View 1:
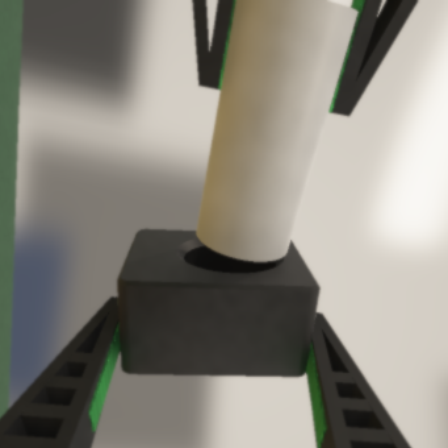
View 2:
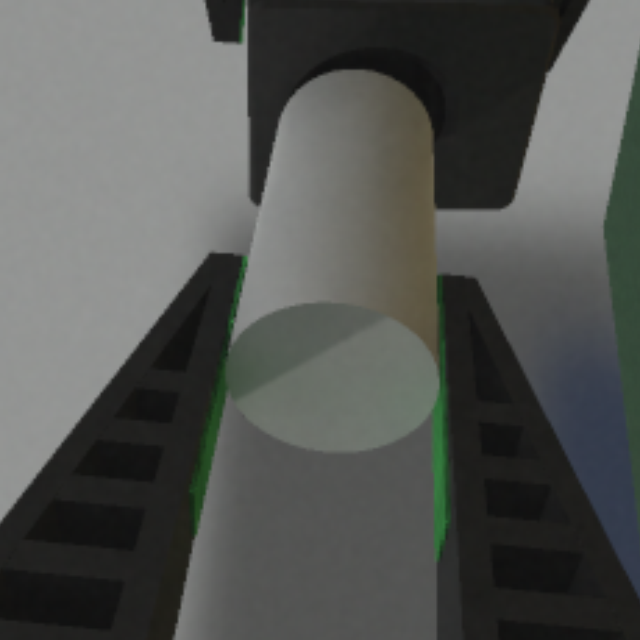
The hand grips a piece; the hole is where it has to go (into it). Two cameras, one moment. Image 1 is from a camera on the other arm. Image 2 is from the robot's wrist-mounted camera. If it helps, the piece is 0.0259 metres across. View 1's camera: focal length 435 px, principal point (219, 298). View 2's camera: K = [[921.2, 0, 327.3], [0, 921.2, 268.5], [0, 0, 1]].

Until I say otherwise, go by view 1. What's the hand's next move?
Tilt the piece's tail end 8° left and 5° away from the camera, pivoting on its leading end. Shift the piece 3.0 mm left and 0.5 mm toward the camera. Then guide it straight in.

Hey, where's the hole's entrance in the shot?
(230, 252)

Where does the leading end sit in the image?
(242, 239)

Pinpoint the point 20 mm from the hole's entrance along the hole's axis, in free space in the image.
(235, 180)

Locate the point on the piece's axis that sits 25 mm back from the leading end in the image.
(263, 147)

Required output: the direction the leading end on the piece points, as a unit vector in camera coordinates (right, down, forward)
[-0.18, 0.84, 0.51]

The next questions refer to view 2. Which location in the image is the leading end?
(355, 139)

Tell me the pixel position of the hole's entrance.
(370, 124)

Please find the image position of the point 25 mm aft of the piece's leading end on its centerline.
(346, 229)

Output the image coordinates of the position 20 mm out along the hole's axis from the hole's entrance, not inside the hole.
(381, 202)

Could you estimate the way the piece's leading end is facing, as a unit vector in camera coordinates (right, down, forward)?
[0.07, -0.63, 0.77]

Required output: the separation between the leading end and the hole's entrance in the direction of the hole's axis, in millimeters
4.0

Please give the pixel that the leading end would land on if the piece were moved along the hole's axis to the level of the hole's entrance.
(353, 125)

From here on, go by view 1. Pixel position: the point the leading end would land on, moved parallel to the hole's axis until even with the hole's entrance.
(241, 252)

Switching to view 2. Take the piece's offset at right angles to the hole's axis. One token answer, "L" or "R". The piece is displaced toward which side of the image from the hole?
L

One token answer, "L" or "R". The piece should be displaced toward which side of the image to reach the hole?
R

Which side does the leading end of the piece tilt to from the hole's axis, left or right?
Right
